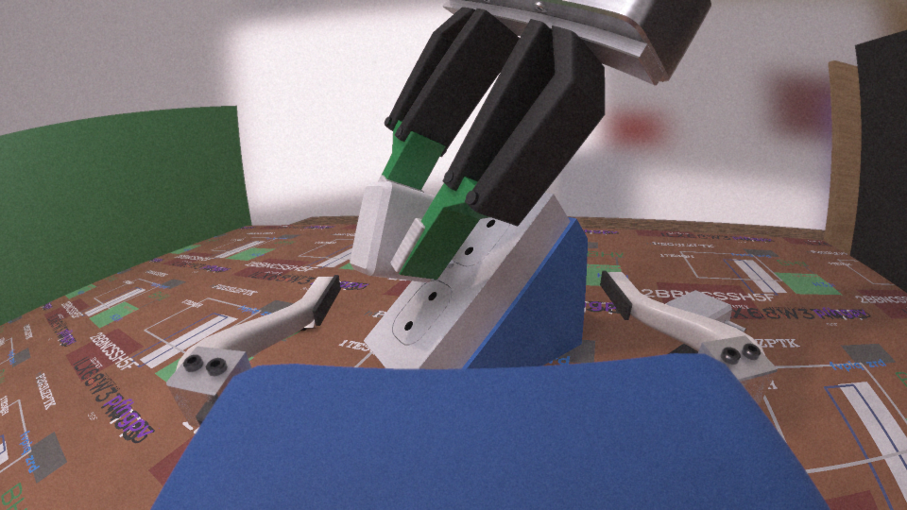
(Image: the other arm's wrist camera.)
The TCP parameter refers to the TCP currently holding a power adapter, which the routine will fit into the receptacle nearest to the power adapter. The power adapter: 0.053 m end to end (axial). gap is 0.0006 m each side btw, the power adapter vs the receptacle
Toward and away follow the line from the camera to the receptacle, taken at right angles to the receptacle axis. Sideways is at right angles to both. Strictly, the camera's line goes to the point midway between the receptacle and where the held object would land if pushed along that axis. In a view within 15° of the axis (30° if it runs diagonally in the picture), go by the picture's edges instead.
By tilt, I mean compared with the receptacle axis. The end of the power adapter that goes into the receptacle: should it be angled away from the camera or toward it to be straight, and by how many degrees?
Toward the camera, 19°
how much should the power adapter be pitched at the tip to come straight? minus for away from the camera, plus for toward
+19°
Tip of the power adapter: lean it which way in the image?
Left
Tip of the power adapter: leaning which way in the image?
Right
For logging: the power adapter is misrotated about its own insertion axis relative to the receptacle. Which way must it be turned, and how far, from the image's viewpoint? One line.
clockwise 8 degrees
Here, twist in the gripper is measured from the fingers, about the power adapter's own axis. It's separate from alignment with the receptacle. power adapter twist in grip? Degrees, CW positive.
-29°
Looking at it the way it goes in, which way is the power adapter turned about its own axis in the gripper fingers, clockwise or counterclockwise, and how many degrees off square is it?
29° counterclockwise
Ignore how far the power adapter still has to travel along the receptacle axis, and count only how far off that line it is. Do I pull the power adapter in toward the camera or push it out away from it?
Push it out away from the camera, 2.0 mm.
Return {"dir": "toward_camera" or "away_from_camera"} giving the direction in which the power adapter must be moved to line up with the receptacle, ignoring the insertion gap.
{"dir": "away_from_camera"}
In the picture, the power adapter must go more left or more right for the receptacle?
More right
